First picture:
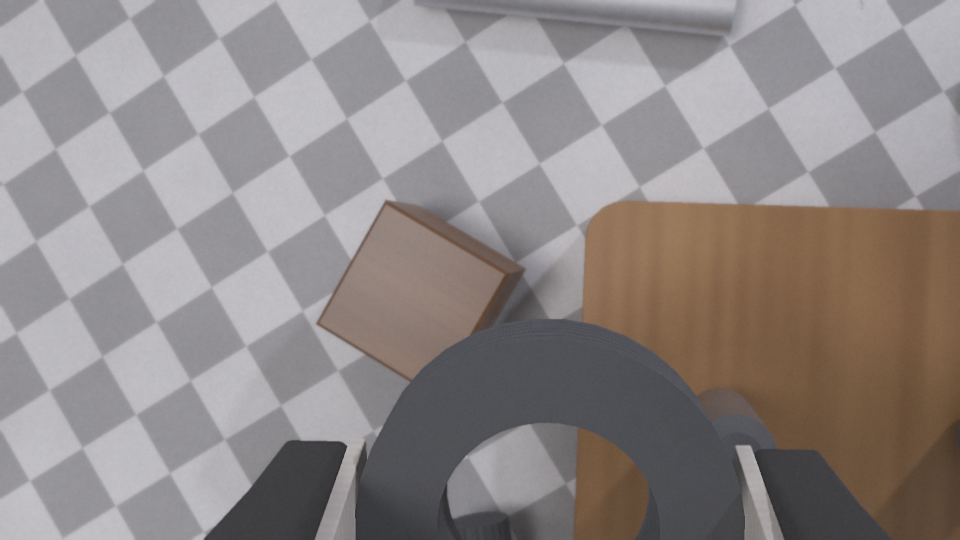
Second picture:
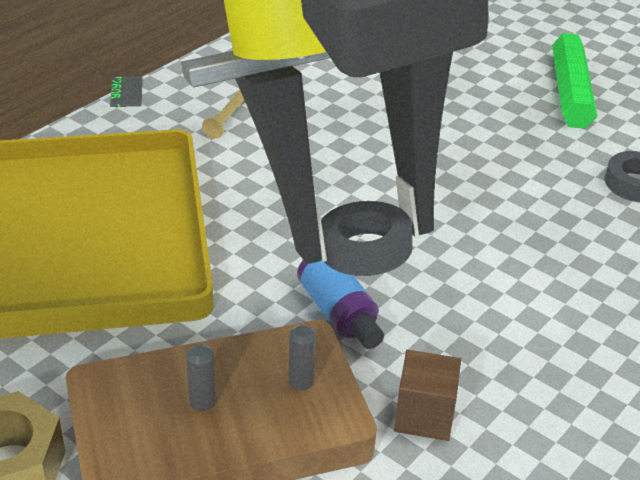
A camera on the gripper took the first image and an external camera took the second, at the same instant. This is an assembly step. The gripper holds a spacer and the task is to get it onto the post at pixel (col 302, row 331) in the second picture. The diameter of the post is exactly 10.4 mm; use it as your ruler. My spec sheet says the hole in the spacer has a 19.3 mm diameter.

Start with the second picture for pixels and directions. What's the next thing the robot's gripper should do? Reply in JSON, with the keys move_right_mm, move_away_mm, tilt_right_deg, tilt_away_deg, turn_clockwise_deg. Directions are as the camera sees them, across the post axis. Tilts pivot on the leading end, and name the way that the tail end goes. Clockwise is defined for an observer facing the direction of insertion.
{"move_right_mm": -21.8, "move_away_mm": -4.3, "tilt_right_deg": 7, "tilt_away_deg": -5, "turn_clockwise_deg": 0}
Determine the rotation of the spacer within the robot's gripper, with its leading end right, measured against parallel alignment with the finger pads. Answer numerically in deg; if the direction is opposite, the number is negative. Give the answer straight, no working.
0
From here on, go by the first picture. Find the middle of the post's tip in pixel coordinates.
(738, 456)
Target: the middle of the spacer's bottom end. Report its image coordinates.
(547, 490)
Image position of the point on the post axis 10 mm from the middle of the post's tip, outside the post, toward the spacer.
(746, 473)
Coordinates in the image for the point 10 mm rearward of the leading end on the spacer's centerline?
(547, 530)
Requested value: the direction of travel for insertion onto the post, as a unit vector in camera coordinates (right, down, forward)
[0.14, -0.03, 0.99]
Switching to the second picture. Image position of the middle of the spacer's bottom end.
(366, 248)
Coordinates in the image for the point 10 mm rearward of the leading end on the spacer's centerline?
(364, 226)
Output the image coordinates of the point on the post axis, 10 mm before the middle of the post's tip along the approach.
(303, 311)
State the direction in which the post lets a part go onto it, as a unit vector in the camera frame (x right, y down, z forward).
[-0.04, 0.77, 0.63]
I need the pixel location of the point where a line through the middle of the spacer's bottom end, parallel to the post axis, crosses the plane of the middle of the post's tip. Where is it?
(359, 326)
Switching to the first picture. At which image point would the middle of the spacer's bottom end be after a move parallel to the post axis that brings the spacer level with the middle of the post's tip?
(570, 420)
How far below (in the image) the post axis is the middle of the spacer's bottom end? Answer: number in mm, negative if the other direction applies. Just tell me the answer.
-4
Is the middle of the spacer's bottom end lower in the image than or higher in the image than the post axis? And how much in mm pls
higher, 4 mm
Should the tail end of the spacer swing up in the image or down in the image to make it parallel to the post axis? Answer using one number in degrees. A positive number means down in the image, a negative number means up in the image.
-7
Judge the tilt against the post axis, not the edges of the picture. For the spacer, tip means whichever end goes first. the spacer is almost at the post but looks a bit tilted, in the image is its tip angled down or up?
its tip is angled up.
